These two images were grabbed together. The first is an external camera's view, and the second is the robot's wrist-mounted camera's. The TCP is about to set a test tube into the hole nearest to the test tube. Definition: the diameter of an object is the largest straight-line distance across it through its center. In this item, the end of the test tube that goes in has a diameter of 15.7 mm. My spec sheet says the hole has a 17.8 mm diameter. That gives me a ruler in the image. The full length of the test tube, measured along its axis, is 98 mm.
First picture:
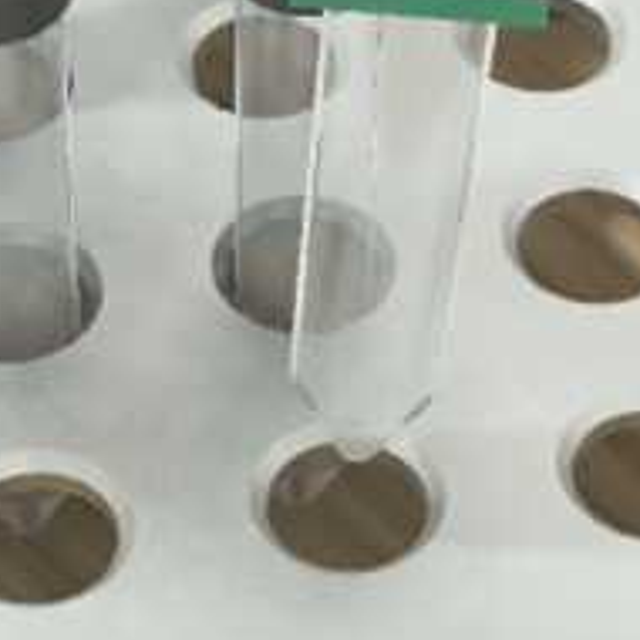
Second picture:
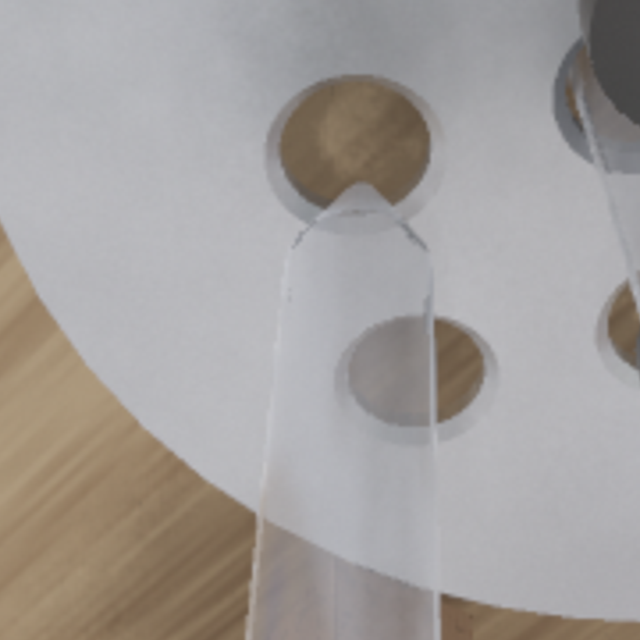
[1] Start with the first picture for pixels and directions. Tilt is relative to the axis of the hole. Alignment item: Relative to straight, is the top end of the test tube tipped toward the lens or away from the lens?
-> The top end is tipped 3° toward the lens.
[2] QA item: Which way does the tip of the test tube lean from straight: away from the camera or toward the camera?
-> The tip leans 3° away from the camera.
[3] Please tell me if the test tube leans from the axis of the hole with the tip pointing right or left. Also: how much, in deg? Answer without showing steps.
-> Left, 3°
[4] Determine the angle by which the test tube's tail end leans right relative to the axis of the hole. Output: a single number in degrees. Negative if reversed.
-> 3
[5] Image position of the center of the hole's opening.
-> (347, 495)
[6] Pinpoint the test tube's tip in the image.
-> (356, 447)
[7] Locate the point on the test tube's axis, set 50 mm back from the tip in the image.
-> (394, 144)
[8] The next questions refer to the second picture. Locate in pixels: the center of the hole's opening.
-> (355, 157)
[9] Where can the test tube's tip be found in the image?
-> (361, 197)
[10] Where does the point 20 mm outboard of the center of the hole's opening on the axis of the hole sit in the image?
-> (360, 250)
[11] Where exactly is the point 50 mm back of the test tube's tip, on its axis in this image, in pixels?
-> (348, 513)
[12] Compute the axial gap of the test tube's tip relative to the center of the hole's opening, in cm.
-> 0.8 cm
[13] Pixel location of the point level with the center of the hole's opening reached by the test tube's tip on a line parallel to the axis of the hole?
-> (359, 163)
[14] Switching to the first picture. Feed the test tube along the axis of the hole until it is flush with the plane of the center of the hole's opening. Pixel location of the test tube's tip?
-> (354, 492)
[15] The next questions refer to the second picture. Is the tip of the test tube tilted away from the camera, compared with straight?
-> No
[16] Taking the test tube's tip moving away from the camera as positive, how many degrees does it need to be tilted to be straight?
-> 3°
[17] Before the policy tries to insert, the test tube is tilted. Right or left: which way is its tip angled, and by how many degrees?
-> Right, 3 degrees
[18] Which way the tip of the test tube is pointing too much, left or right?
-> It points too much to the right.
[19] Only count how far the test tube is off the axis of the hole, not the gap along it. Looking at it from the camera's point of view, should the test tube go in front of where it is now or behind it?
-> front
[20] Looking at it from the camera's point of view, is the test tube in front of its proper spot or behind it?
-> behind
